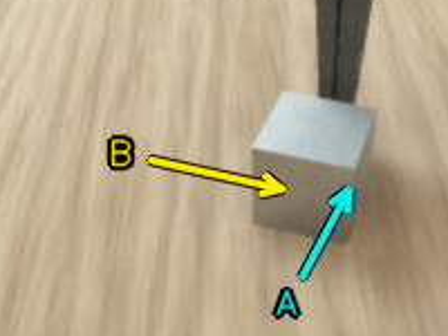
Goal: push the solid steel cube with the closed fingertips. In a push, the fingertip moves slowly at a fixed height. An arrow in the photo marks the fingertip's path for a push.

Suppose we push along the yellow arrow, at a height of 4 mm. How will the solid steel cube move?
It slides along with almost no turn.
